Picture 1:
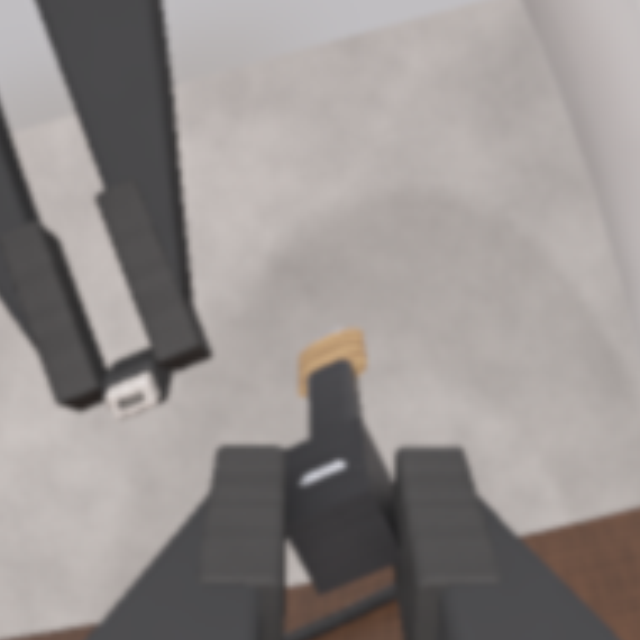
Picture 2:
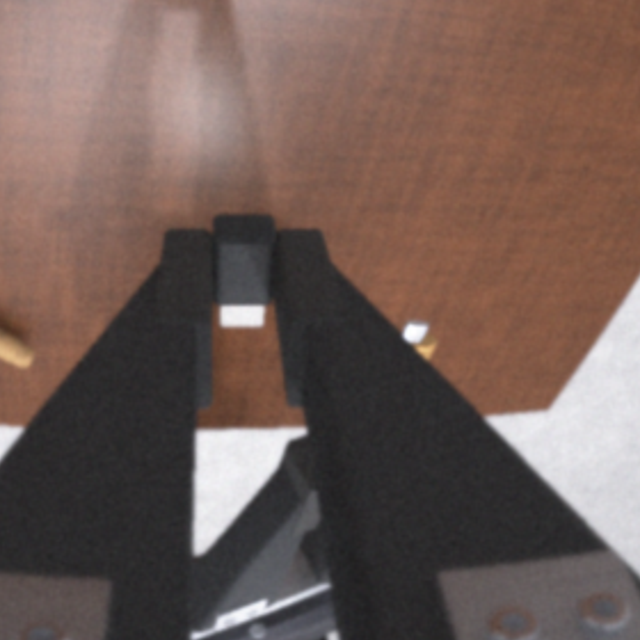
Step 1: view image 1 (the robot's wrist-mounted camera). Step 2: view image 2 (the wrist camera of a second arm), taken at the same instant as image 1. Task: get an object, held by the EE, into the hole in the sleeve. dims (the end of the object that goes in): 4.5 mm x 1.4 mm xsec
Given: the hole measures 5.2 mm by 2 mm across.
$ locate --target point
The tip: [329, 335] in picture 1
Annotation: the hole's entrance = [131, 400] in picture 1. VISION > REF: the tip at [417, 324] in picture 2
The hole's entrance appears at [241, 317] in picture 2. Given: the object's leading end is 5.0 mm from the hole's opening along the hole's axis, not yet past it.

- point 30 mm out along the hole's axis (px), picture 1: [113, 449]
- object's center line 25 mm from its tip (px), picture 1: [333, 389]
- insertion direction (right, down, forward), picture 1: [-0.05, -0.13, 0.99]
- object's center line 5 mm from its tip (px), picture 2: [411, 338]
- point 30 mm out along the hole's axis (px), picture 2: [238, 408]
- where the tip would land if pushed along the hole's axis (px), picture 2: [422, 307]
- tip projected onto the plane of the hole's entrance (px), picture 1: [327, 329]
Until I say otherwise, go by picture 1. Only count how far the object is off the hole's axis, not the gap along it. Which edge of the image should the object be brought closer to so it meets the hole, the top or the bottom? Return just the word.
bottom
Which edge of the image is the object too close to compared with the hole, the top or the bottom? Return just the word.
top
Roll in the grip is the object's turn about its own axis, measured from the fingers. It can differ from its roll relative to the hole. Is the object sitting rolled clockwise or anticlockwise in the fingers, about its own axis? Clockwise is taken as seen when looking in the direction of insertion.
anticlockwise
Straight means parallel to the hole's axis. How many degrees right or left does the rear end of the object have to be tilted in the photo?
3° right.
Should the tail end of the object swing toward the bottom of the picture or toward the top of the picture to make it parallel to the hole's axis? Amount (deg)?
7° up
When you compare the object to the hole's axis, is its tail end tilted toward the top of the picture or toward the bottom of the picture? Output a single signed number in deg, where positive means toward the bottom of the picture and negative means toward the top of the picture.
7
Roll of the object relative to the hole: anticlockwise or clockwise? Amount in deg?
Hard to tell from this view: somewhere between 15° clockwise and 13° anticlockwise. A closer look or another angle would help.
